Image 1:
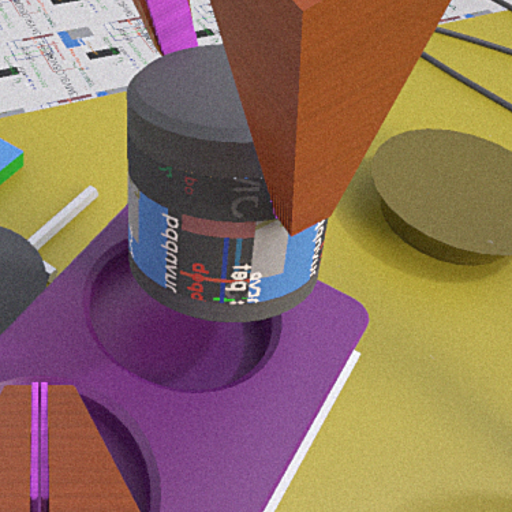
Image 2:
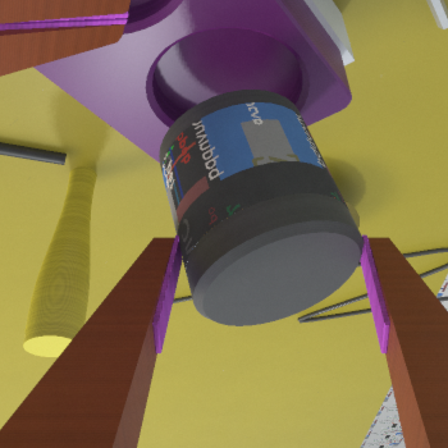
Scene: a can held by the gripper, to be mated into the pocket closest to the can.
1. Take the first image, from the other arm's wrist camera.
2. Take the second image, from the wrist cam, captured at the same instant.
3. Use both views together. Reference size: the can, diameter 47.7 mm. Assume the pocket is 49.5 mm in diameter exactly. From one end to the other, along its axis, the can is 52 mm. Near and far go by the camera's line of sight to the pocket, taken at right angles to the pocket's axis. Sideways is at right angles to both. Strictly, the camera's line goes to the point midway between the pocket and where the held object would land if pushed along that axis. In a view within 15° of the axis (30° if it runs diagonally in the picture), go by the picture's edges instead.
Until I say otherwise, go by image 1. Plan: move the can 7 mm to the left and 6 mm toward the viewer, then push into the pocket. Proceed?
No. Swing the can's tail end 9 deg to the right and 10 deg toward the viewer, pivoting on its leading end. Then make that move, and guide it straight in.
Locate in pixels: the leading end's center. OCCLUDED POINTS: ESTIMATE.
(220, 264)
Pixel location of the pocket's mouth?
(180, 304)
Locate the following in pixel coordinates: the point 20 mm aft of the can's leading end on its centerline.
(225, 201)
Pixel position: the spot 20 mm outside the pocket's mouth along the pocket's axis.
(192, 257)
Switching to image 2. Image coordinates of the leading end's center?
(231, 140)
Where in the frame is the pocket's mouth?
(228, 91)
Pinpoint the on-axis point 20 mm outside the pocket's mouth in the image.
(230, 137)
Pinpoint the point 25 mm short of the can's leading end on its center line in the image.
(254, 201)
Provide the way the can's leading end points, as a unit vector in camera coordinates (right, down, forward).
[-0.31, -0.67, 0.67]
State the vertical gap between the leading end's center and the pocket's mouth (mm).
13
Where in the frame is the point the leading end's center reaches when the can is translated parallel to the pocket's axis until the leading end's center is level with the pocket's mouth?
(230, 111)
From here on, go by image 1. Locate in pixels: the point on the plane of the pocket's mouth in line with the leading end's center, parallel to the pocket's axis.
(212, 294)
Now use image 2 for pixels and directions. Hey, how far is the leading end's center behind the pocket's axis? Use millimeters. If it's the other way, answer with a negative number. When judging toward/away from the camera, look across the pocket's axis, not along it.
10
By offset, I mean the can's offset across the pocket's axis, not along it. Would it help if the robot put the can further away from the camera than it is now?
No
